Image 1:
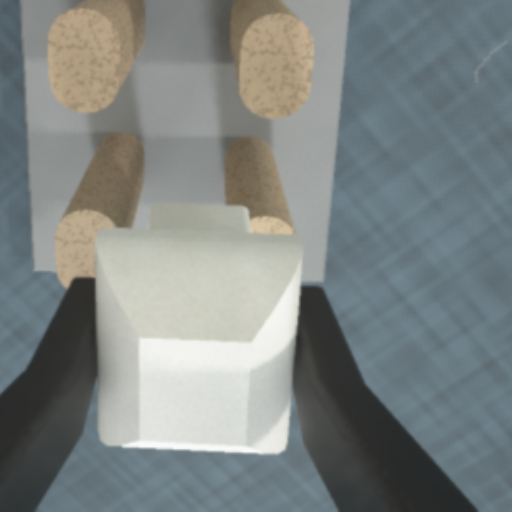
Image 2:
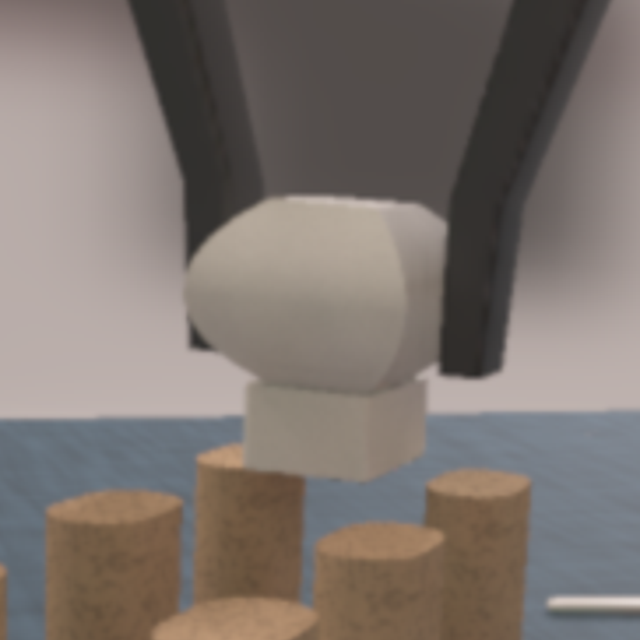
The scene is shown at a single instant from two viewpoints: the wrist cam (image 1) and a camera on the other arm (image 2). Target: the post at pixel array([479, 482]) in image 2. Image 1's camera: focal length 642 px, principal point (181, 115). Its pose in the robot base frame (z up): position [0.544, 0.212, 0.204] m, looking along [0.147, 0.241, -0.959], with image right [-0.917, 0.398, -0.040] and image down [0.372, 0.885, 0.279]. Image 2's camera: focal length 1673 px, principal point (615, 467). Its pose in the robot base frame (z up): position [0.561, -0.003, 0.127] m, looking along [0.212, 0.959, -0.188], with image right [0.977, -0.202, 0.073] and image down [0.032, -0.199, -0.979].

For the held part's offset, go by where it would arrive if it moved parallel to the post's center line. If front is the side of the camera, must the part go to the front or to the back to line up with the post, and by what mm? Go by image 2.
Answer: To the front, 9 mm.
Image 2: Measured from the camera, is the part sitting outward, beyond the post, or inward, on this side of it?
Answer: Outward
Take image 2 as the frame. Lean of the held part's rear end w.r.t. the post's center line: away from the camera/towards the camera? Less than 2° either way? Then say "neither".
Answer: neither
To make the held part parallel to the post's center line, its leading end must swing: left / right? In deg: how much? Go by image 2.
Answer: 0°
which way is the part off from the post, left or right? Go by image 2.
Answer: left
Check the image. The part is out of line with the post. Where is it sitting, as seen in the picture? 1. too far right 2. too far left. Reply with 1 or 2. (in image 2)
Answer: 2
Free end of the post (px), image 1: (88, 254)
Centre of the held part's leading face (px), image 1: (198, 262)
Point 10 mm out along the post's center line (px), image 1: (79, 277)
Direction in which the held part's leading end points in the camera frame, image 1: [0.04, -0.28, 0.96]
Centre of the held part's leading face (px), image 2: (336, 461)
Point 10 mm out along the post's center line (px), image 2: (483, 423)
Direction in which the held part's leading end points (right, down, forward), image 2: [-0.07, 0.98, 0.19]
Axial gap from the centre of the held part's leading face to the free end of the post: 1 mm
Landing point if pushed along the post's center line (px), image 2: (336, 465)
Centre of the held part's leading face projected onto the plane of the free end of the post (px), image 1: (198, 261)
